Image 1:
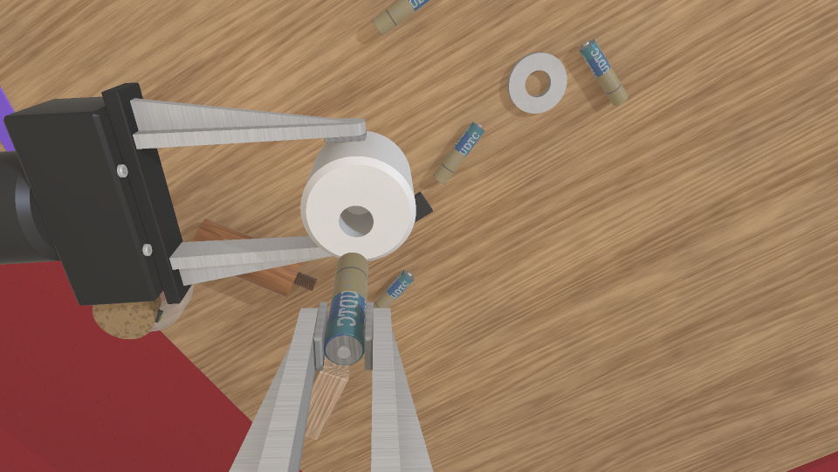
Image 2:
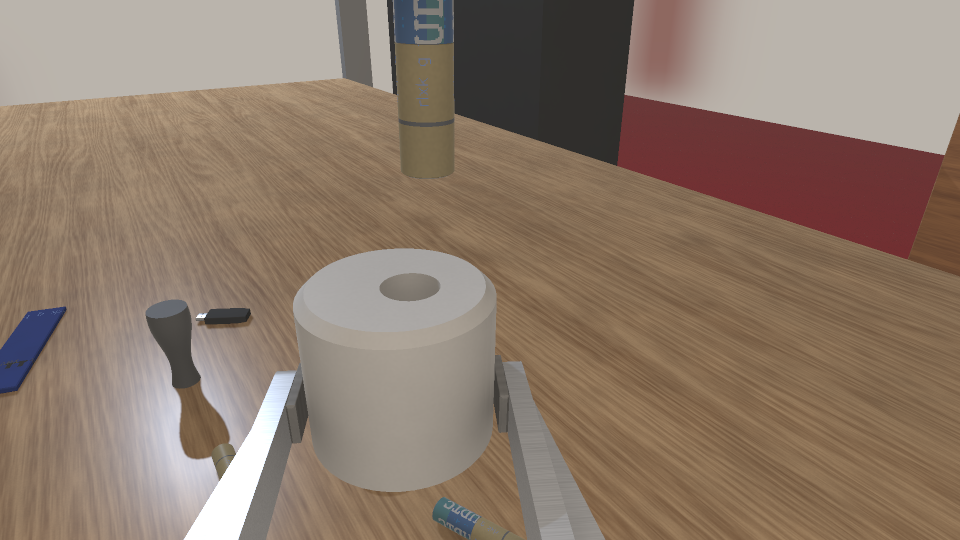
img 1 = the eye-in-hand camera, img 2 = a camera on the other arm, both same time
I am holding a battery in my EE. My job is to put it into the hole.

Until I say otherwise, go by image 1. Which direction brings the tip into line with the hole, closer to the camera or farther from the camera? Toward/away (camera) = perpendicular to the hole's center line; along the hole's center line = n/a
closer

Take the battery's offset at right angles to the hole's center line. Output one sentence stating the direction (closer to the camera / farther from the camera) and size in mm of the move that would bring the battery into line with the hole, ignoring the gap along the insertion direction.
Move it 4.5 mm closer to the camera.
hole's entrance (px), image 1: (356, 221)
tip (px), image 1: (352, 265)
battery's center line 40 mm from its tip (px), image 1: (345, 340)
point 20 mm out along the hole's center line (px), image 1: (353, 246)
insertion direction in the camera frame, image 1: [-0.07, -0.45, 0.89]
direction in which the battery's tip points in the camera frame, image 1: [-0.07, -0.45, 0.89]
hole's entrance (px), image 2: (410, 286)
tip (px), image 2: (427, 172)
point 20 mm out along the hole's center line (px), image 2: (406, 197)
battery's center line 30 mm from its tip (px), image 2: (423, 3)
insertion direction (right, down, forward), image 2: [-0.01, 0.90, 0.44]
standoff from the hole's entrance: 25.4 mm
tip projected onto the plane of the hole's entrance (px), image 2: (430, 286)
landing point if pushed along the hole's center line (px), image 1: (356, 232)
